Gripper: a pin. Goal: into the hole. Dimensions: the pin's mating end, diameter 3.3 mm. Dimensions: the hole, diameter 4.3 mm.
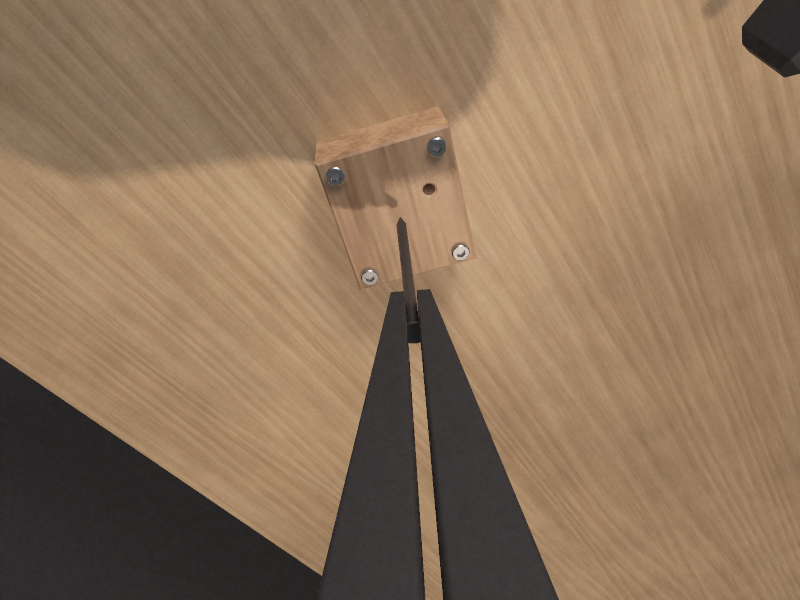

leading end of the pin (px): [400, 217]
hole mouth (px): [429, 190]
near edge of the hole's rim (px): [427, 184]
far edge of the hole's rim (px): [430, 195]
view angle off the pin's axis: 32°
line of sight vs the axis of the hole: 24°
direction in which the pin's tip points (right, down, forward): [-0.05, -0.64, 0.76]
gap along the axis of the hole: 6.2 mm
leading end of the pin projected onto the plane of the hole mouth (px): [398, 209]
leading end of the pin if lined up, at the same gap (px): [431, 197]
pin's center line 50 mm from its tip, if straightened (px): [418, 298]

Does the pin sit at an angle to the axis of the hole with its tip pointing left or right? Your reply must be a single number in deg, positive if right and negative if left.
3

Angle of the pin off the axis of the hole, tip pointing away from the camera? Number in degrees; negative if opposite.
-6

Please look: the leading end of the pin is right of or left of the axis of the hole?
left

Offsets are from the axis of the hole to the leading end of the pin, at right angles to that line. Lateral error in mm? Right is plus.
-12.0 mm

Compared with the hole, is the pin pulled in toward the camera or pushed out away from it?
Pushed out

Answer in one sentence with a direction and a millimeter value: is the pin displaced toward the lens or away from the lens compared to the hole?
It is displaced 3.7 mm away from the lens.
